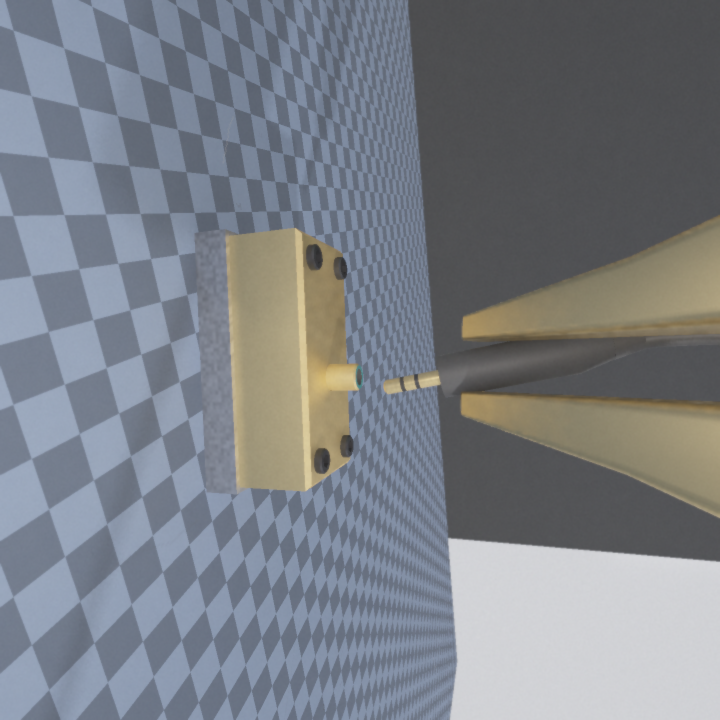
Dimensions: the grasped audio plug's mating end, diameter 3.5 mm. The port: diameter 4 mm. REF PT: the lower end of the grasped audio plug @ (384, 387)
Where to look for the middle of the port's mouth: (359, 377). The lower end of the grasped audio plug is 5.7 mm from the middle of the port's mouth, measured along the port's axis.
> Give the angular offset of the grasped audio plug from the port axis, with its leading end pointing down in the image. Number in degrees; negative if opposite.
+9.9
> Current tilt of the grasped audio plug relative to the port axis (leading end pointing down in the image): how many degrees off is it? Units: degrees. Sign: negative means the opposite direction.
+9.9
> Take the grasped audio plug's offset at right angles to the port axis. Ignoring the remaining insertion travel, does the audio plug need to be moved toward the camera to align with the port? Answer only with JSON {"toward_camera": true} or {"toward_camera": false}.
{"toward_camera": true}
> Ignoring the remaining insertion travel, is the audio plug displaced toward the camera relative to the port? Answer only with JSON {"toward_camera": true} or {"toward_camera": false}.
{"toward_camera": false}
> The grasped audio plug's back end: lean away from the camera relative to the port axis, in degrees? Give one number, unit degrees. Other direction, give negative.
+0.3
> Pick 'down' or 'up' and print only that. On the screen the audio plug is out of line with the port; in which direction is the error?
down
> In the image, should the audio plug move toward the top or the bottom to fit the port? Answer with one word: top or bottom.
top
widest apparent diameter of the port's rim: 17 px
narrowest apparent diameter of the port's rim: 5 px
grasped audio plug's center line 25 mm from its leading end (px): (490, 367)
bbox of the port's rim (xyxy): [356, 368, 361, 385]
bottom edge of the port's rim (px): (359, 385)
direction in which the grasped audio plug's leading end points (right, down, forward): [-0.94, 0.19, 0.29]
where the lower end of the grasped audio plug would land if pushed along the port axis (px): (362, 387)
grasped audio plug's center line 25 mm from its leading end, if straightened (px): (492, 386)
